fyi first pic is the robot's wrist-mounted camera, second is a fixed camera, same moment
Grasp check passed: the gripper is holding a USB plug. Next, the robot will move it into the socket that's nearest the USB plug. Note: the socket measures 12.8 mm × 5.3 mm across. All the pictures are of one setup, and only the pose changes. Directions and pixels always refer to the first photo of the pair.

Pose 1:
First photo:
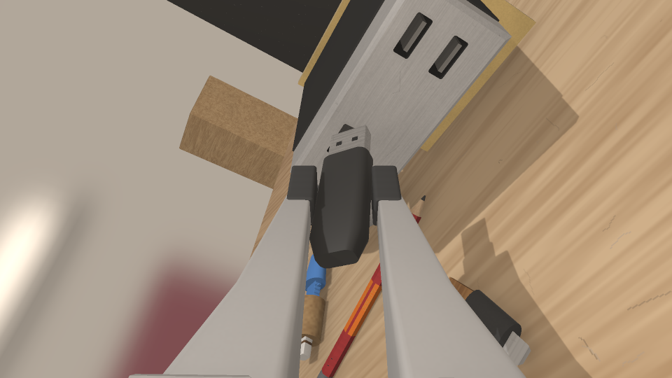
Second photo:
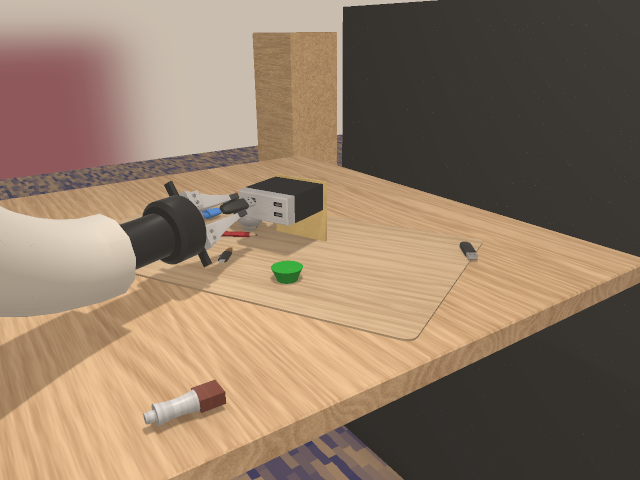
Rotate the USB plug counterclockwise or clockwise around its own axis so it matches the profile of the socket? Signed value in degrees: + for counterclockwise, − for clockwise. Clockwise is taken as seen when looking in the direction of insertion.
36
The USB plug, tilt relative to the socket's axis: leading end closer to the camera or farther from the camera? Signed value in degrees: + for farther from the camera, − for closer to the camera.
-7
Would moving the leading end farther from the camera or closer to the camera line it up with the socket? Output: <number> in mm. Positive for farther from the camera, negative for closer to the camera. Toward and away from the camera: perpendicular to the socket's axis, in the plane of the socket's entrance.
6.6
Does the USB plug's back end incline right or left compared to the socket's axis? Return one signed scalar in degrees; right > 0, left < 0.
-5
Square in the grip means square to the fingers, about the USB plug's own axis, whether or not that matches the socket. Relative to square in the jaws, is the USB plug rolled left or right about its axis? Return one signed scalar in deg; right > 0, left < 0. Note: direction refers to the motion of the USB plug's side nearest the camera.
-25
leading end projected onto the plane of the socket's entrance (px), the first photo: (351, 123)

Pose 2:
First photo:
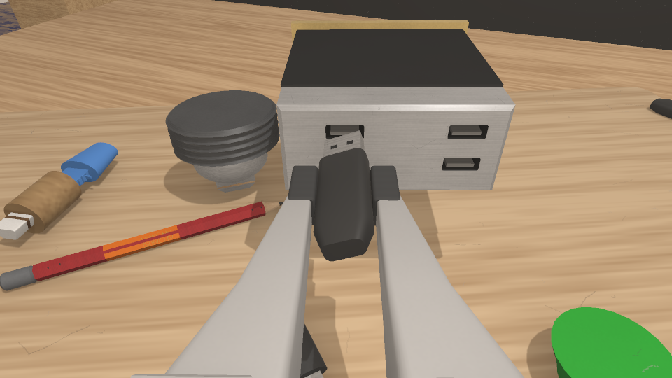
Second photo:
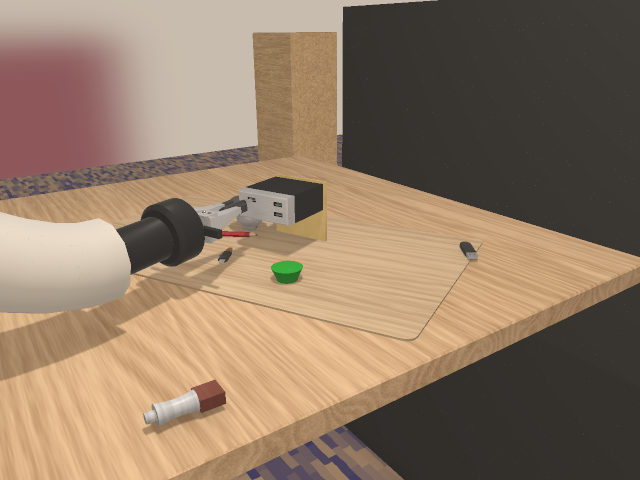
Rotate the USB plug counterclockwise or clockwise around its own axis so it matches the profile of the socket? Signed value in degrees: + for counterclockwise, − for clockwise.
-19
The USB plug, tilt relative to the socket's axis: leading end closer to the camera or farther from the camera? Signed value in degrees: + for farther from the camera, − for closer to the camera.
-1
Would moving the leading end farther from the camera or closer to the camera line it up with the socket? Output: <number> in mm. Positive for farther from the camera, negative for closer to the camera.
0.1
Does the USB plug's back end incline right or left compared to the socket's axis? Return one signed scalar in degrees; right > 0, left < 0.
0
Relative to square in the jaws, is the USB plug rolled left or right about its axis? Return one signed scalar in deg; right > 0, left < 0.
-19
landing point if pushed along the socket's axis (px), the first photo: (344, 131)
